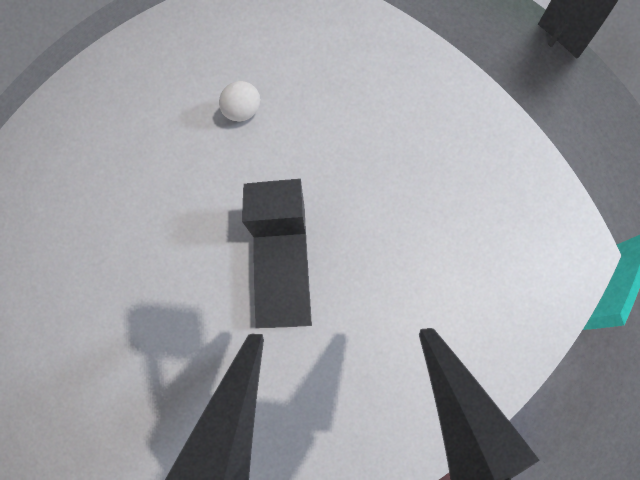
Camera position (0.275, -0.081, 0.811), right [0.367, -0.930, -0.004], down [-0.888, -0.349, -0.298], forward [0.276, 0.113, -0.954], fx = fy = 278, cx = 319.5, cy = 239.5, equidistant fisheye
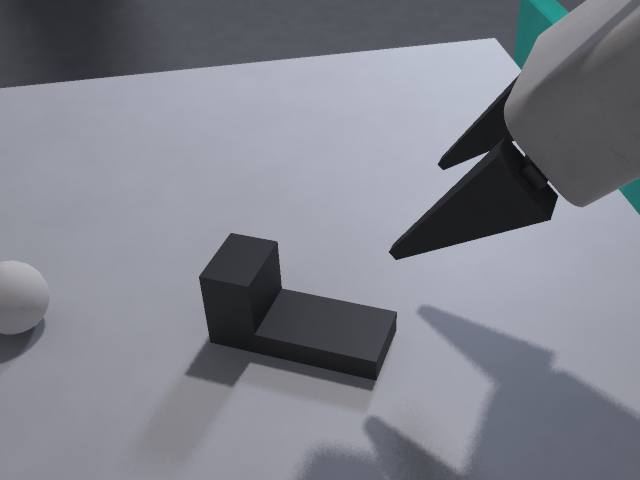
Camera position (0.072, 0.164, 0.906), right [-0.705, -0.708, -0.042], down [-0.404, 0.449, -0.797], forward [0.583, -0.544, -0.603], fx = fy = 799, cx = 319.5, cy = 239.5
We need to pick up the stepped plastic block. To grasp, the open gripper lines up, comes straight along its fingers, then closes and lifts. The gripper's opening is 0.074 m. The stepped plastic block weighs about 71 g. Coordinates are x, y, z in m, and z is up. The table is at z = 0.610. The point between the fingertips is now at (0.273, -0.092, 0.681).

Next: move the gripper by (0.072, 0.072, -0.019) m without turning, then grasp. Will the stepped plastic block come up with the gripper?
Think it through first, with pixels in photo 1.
Open fingertips: (216, 180) and (332, 175)
Their height above the table: 0.052 m
Way in: clear.
Between the pads: nothing. They close 0.007 m to the side of it.
Answer: No.

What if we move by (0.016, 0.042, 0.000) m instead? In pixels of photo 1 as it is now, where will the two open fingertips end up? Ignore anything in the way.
(202, 273) and (350, 272)

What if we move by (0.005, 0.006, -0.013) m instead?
(261, 322) and (404, 319)
